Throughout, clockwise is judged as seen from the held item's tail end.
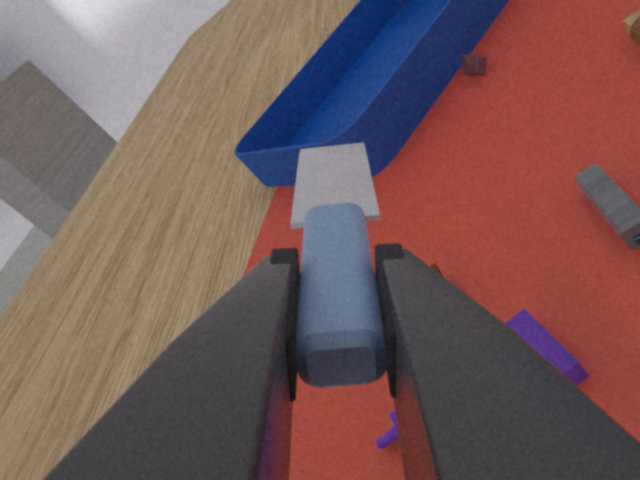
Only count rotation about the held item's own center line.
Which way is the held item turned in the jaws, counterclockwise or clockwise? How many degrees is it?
Counterclockwise, 3.4°
